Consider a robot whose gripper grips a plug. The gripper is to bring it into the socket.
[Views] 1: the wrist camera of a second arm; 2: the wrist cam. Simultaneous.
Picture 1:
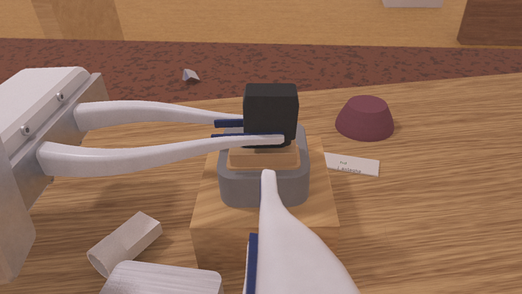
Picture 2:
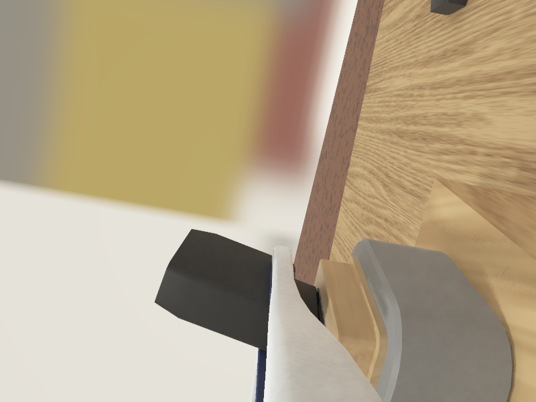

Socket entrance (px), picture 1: [262, 144]
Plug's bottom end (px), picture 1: [269, 142]
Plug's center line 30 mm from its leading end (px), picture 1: [270, 97]
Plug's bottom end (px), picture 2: [312, 315]
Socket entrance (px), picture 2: [318, 324]
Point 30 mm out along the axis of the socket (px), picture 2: [188, 303]
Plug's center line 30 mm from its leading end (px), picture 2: [193, 269]
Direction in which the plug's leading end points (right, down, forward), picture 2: [0.93, 0.37, 0.06]
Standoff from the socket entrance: 1.2 mm
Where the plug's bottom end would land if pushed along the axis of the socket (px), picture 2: [317, 316]
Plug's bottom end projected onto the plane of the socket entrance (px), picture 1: [269, 144]
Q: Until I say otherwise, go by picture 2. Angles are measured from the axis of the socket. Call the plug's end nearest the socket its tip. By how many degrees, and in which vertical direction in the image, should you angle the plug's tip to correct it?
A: 11° up
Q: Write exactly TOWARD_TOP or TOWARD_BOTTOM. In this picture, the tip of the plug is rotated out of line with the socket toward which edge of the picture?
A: TOWARD_BOTTOM
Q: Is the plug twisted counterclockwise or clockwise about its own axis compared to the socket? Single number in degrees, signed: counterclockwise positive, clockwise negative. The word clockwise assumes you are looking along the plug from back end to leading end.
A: 1
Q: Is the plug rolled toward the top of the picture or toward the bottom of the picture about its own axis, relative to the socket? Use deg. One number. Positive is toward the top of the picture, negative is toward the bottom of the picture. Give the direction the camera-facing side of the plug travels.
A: 1
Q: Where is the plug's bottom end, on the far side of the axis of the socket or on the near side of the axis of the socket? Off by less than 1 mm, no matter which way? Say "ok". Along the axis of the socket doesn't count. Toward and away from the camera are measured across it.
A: Far side
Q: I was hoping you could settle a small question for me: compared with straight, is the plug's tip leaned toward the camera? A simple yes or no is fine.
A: No
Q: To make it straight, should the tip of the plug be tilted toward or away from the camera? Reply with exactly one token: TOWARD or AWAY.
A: TOWARD
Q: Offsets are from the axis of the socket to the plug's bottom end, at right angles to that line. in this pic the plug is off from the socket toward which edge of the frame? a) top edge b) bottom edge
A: a
